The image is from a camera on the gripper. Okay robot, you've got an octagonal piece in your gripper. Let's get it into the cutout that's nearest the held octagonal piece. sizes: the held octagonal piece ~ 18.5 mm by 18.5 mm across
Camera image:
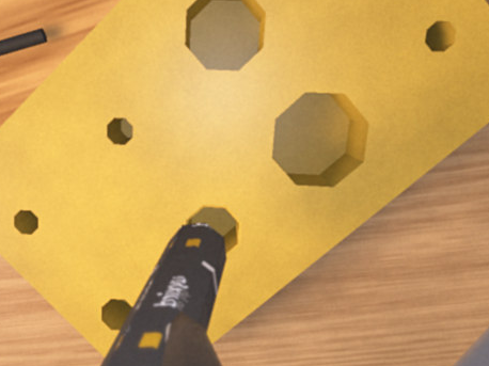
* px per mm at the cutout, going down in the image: 2.4
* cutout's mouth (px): (213, 232)
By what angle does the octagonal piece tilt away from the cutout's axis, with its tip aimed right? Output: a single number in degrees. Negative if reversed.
+6
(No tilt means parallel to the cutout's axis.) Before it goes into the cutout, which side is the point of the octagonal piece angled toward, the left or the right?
It's angled toward the right.
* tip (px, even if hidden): (197, 249)
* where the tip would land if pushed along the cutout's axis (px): (201, 221)
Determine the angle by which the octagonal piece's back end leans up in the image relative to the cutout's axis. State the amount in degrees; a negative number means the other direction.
-6
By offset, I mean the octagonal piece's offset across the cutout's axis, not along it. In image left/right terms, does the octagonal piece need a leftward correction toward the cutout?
No
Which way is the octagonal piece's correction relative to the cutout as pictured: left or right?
Right
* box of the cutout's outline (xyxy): [187, 207, 239, 257]
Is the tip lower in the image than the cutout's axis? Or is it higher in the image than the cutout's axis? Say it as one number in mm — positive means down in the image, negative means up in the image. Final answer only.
-4.4
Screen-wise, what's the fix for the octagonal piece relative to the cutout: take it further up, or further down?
Take it further down on the screen.
